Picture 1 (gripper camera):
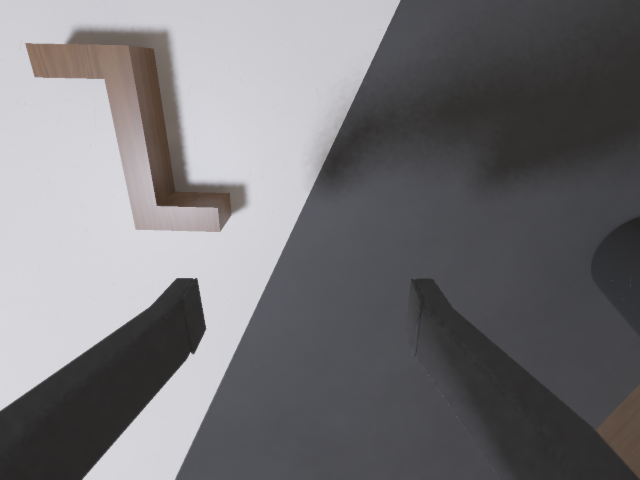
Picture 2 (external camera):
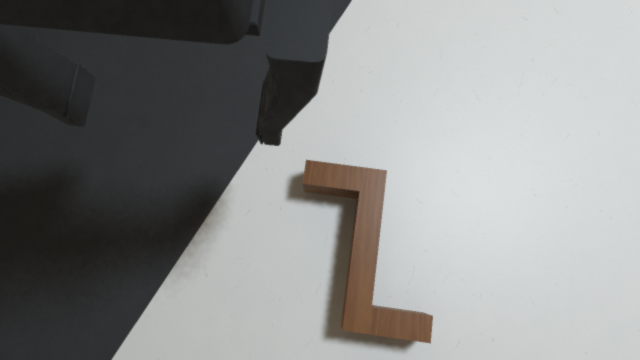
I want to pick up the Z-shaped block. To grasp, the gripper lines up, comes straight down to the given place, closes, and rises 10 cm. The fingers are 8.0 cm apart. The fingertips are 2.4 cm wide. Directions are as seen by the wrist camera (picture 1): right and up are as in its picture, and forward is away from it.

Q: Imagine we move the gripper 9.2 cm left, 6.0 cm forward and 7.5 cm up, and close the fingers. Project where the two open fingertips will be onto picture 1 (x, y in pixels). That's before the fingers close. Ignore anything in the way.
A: (71, 150) and (214, 149)

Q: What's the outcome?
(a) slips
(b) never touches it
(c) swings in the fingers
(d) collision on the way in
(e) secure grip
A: e

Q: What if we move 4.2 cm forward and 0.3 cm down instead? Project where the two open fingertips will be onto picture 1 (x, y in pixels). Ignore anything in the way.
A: (229, 296) and (388, 296)

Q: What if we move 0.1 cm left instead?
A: (199, 304) and (405, 305)

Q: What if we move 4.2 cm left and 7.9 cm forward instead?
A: (174, 281) and (305, 281)

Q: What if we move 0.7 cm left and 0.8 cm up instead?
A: (183, 283) and (388, 284)

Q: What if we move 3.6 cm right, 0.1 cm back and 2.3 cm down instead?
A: (293, 362) and (501, 365)

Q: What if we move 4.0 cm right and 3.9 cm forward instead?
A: (307, 290) and (469, 291)

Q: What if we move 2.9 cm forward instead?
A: (221, 293) and (393, 294)

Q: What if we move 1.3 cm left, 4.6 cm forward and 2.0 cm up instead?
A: (206, 250) and (361, 251)
